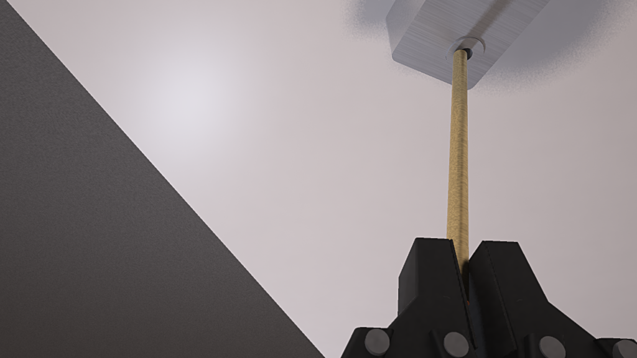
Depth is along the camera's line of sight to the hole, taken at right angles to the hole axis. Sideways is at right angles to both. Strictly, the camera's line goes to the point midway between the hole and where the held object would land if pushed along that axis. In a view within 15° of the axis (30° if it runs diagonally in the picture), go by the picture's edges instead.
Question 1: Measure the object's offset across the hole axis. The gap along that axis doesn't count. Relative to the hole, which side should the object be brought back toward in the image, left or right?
Right
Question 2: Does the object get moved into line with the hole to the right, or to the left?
right
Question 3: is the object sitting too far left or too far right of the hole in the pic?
too far left
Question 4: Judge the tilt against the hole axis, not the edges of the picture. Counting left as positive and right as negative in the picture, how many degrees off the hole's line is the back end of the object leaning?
11°
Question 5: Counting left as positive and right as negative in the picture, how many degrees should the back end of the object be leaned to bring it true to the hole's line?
-11°
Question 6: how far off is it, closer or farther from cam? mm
closer, 2.0 mm
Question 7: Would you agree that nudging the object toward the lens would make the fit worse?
Yes
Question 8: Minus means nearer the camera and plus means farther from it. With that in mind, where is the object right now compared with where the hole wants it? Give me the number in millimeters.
-2.0 mm
